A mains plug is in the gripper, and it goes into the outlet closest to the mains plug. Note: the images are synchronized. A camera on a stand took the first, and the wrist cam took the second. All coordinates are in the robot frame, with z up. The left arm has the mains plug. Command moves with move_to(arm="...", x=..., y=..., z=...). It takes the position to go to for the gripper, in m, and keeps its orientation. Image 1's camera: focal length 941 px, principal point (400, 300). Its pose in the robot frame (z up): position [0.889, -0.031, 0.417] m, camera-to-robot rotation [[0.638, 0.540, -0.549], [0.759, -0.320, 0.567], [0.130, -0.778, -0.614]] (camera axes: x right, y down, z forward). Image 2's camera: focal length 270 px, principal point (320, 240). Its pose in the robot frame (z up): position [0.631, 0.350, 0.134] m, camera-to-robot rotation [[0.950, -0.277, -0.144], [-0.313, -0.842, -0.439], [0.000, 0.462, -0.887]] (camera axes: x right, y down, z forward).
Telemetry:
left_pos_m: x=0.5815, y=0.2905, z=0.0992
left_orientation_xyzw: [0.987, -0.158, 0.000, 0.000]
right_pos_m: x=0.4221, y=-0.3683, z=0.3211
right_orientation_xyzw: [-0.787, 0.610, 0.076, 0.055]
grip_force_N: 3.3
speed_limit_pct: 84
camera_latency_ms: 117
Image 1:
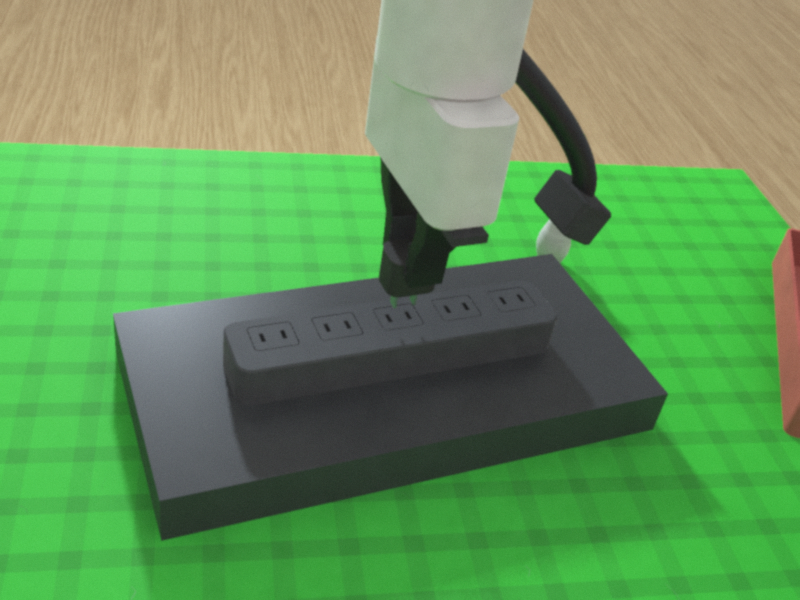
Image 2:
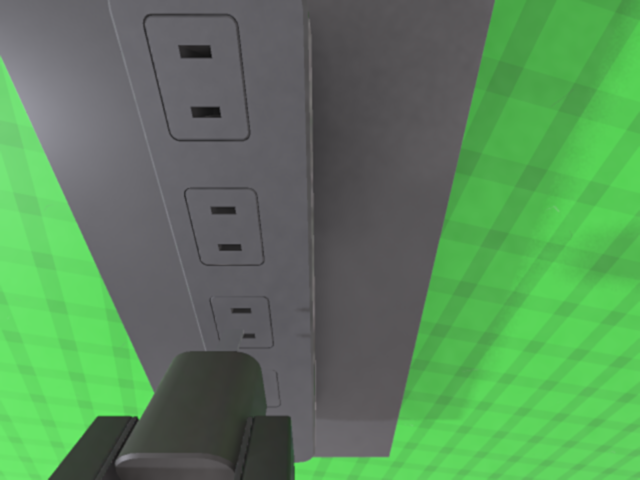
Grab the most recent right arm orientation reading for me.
[-0.787, 0.610, 0.076, 0.055]

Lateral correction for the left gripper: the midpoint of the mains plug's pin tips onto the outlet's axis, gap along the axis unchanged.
move_to(arm="left", x=0.5805, y=0.2896, z=0.0992)
